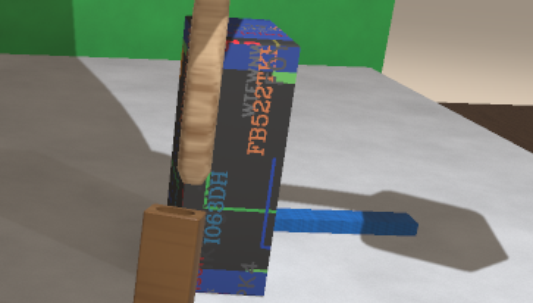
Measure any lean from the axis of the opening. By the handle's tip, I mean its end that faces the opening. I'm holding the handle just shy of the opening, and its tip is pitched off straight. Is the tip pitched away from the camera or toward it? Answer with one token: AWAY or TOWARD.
AWAY
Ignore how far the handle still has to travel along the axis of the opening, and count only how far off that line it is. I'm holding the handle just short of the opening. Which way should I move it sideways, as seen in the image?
Left.
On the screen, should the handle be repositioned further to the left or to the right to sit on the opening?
It should be repositioned further to the left.
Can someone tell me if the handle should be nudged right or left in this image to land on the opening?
It should be nudged left.
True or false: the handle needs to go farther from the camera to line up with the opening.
False
